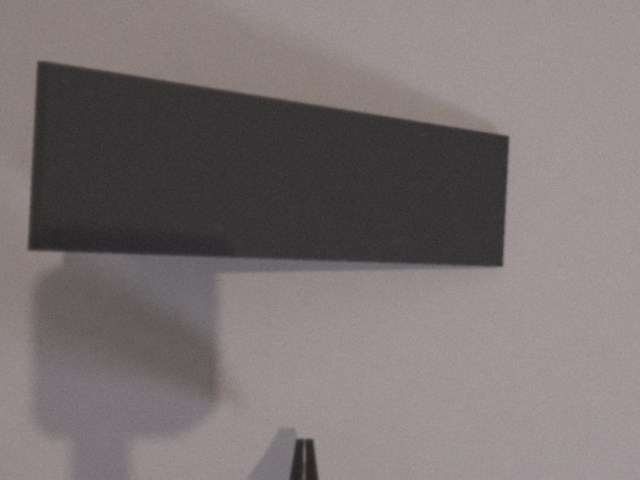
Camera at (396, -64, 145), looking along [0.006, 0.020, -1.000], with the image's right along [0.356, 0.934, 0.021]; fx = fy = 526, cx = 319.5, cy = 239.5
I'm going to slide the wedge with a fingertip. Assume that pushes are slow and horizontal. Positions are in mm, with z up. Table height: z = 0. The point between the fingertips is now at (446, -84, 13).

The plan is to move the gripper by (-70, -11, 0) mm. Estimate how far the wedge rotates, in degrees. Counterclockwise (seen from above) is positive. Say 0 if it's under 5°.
-15
